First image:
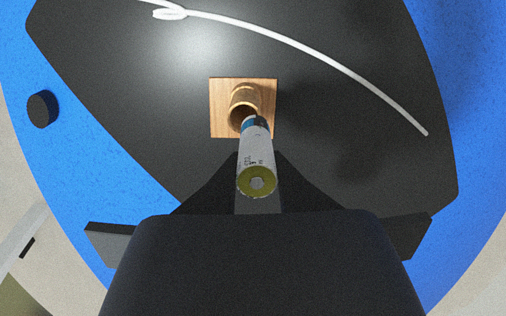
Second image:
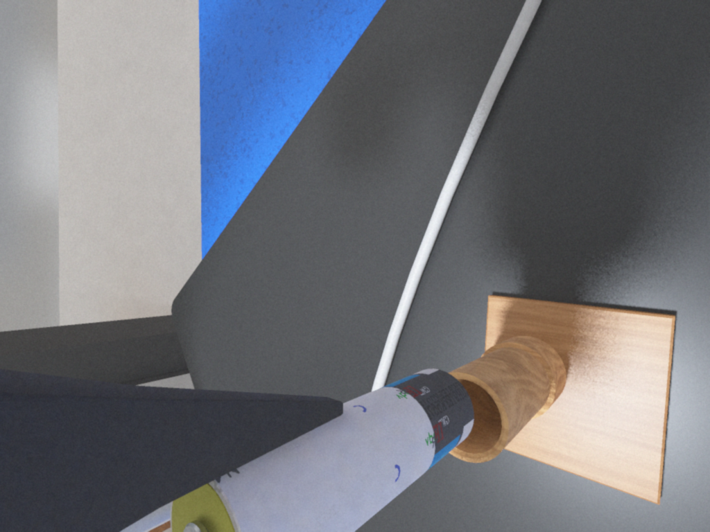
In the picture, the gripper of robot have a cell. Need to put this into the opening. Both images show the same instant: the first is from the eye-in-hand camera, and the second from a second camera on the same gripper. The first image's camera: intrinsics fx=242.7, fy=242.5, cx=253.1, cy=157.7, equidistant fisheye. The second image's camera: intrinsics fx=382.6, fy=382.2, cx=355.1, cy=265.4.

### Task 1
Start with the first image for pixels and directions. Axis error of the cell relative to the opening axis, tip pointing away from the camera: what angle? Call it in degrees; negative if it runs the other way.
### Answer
0
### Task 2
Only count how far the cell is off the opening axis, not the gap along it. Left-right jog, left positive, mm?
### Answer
9.1 mm
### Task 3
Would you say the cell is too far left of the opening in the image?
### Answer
No
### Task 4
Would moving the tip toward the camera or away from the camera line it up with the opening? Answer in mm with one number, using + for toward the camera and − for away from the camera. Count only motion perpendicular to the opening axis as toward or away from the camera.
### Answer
+0.3
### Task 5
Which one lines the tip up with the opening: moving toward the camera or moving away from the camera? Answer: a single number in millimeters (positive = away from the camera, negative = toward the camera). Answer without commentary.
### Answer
-0.3
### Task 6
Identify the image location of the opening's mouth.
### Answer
(243, 118)
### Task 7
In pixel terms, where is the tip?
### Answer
(255, 127)
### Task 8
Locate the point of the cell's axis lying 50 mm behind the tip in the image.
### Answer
(256, 161)
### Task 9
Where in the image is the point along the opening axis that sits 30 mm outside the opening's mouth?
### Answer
(242, 132)
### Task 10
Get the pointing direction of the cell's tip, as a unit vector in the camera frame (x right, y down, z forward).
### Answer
[-0.01, -0.49, 0.87]
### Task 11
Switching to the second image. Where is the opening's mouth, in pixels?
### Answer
(463, 416)
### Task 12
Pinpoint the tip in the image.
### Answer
(438, 406)
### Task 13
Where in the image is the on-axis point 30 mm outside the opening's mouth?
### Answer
(415, 451)
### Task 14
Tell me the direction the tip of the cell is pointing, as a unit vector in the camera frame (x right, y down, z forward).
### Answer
[0.64, 0.00, 0.77]
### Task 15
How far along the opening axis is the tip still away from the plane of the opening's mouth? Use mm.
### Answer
19.1 mm
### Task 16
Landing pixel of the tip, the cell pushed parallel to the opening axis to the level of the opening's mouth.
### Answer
(466, 389)
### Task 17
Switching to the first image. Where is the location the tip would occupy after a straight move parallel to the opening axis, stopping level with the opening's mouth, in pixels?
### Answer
(254, 119)
